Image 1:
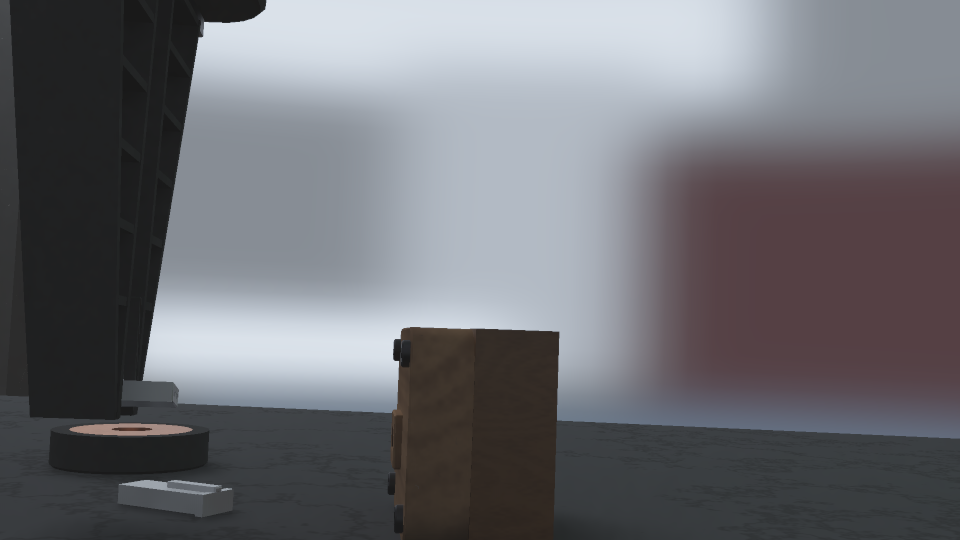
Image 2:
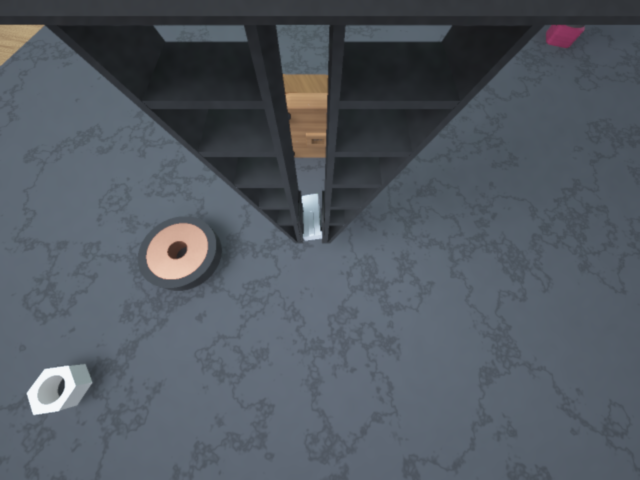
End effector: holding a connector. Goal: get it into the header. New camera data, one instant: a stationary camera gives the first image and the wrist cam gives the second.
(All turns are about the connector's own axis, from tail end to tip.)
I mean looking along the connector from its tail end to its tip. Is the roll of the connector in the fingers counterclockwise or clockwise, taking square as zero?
Counterclockwise
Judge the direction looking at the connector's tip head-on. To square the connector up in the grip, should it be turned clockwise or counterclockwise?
Counterclockwise
